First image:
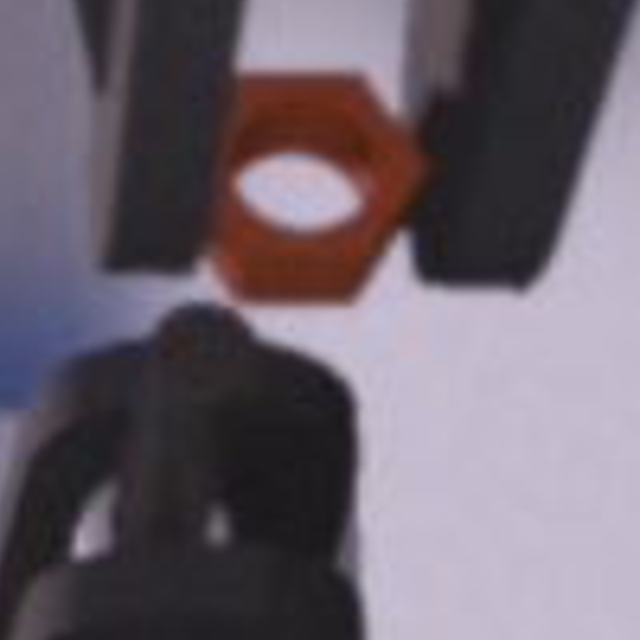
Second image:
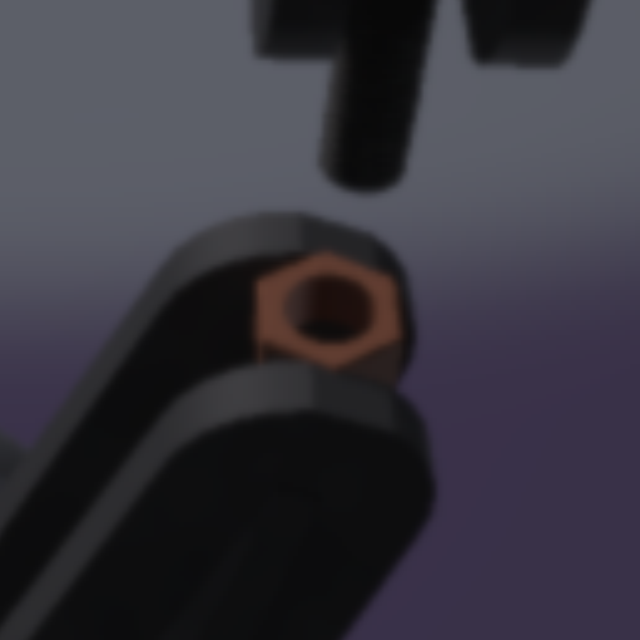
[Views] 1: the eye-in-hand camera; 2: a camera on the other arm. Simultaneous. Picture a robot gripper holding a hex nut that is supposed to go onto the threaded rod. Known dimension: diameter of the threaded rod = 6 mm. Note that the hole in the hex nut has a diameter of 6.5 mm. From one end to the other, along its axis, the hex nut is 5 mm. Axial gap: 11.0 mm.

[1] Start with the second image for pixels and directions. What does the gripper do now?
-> Swing the hex nut's rear end 2° left and 4° towards the camera, pivoting on its leading end. Move the hex nut 1 mm right and 3 mm away from the camera. Then guide it straight on.
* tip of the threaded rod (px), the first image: (206, 348)
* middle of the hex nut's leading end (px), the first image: (292, 217)
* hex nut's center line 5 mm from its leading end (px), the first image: (303, 163)
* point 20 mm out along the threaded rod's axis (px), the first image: (266, 126)
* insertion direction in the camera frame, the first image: [-0.04, 0.38, 0.92]
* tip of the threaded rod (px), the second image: (361, 166)
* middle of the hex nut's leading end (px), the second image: (330, 308)
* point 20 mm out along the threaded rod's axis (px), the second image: (328, 367)
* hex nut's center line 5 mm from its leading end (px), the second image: (325, 353)
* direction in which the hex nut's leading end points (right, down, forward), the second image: [-0.02, -0.64, -0.77]
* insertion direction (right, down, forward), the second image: [0.03, -0.68, -0.73]
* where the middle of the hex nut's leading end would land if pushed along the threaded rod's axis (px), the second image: (348, 193)
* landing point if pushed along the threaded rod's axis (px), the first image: (257, 332)
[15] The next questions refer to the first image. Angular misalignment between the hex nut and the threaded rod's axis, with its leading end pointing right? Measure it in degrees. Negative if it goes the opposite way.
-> 3
